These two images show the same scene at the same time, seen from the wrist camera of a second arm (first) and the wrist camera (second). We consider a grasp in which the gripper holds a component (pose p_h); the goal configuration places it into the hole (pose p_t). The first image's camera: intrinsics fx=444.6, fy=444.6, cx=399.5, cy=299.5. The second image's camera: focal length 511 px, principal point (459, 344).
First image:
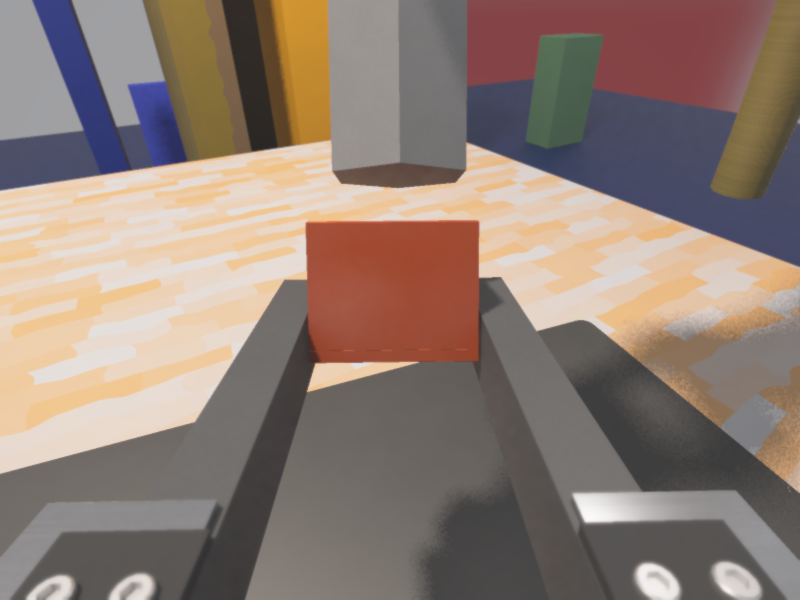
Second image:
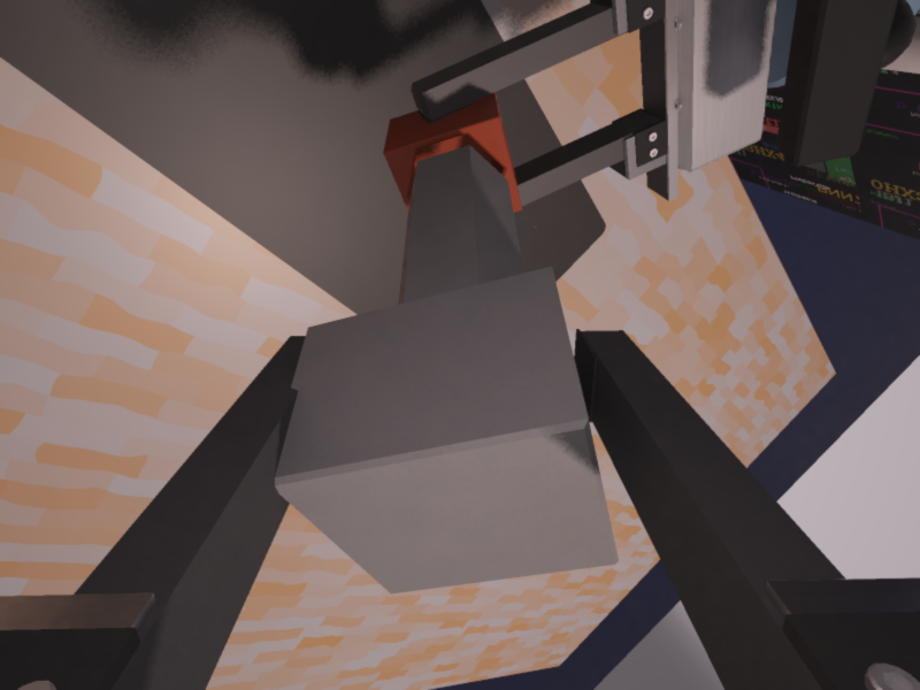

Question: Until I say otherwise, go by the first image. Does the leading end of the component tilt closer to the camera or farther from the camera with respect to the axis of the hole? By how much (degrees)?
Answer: 0°

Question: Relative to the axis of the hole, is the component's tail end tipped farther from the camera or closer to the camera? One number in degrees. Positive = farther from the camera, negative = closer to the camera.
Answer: 0

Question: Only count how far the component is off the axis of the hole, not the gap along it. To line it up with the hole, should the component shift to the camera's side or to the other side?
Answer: the other side

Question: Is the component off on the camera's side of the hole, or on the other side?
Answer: the camera's side

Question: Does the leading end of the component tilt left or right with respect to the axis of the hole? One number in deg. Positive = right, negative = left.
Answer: 0

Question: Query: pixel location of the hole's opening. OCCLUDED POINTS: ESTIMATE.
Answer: (392, 226)

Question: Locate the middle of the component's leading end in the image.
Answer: (398, 177)

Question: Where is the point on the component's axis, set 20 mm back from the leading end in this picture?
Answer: (398, 104)

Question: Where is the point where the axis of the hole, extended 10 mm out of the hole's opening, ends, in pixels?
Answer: (392, 191)

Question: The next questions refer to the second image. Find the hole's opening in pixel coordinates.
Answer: (455, 183)

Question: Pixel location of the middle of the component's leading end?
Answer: (457, 195)

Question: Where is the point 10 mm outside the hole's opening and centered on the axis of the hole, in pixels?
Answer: (455, 195)

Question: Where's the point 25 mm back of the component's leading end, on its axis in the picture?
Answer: (458, 229)

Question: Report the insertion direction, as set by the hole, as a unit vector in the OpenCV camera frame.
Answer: [-0.02, -0.71, 0.71]

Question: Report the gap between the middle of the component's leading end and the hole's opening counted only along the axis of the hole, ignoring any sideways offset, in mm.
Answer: 14

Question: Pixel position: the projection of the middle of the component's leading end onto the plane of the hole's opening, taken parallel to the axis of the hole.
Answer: (456, 178)

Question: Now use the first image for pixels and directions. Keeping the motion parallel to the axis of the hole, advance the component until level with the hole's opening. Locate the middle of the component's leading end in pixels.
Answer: (399, 226)
